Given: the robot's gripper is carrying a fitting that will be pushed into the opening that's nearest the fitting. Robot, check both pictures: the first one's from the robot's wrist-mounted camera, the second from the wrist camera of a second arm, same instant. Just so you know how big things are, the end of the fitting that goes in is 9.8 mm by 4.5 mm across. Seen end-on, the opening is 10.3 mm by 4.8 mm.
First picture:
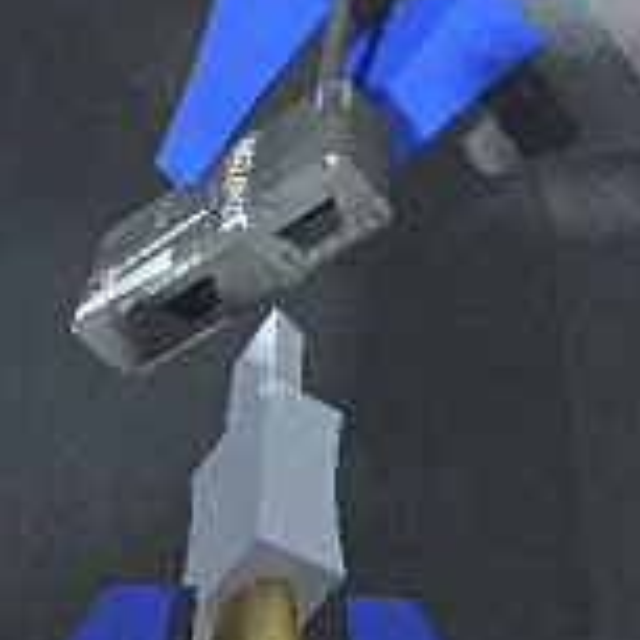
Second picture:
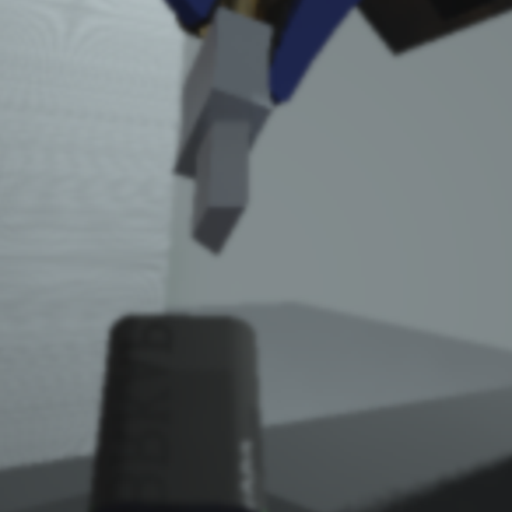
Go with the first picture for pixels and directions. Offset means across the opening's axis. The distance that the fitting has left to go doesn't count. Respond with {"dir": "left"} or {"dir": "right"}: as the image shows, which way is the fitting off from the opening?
{"dir": "left"}

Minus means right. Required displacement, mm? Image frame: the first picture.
-3.6 mm

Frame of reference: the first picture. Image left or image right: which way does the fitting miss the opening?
Image left

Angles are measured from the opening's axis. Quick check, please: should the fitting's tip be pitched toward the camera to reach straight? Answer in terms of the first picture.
Yes

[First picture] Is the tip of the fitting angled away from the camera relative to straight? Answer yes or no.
yes

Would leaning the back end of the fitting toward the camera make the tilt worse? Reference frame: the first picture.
Yes

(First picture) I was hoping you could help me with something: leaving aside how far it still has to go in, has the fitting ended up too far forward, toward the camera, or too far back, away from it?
forward

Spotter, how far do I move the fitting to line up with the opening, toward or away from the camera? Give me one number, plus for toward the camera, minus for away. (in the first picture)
-1.8 mm

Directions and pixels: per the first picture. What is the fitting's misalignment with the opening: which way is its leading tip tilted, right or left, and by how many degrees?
Left, 2 degrees

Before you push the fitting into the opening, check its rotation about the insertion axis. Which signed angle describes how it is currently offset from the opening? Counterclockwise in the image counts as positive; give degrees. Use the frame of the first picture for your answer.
+19°

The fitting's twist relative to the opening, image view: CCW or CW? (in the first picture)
CCW

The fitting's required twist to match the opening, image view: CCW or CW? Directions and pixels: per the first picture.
CW
